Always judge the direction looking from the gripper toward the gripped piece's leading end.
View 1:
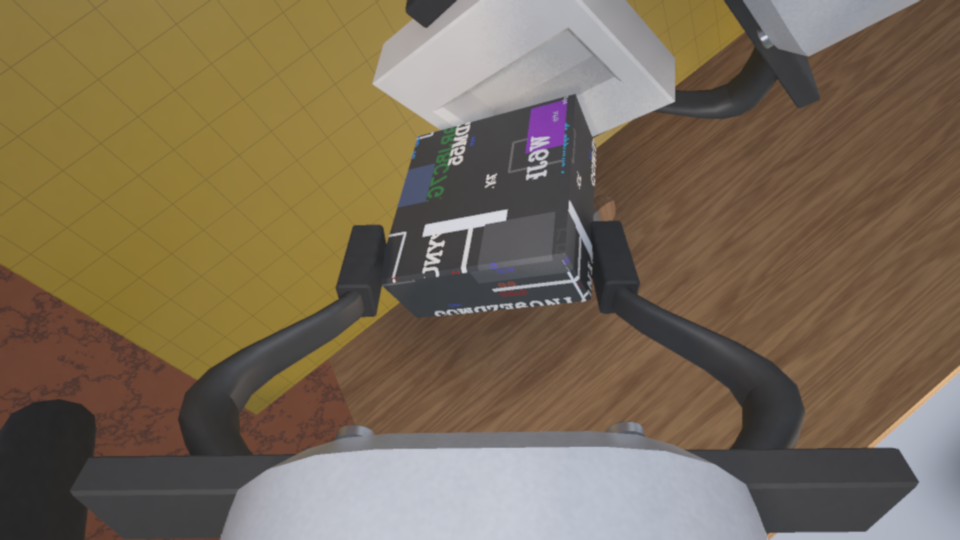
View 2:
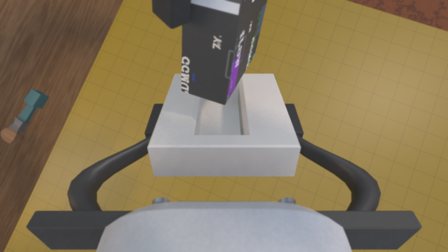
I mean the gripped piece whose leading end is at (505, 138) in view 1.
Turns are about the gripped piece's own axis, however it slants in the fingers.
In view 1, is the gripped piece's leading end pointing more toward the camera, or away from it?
Away
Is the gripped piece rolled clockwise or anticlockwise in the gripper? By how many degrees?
Anticlockwise, 24 deg
